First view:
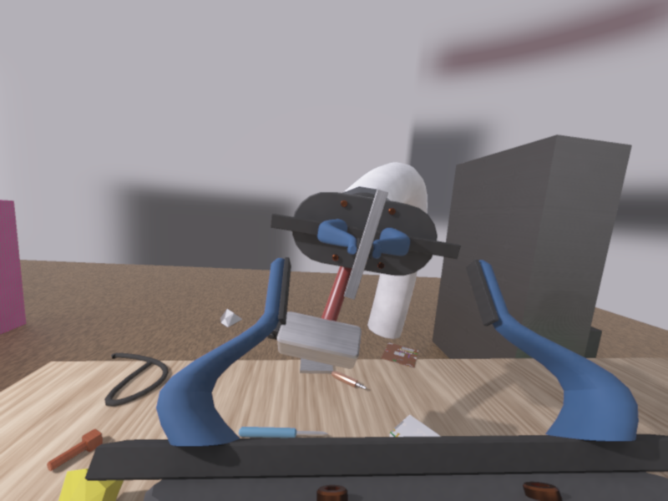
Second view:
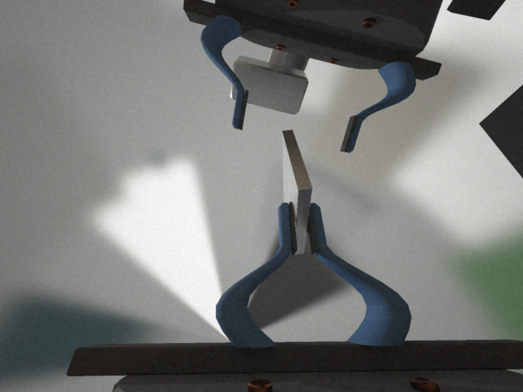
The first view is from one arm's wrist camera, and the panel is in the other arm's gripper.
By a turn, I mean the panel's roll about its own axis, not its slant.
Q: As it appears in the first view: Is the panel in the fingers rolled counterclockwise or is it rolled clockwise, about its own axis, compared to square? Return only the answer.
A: Clockwise

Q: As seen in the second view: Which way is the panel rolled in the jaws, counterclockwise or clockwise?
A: Counterclockwise
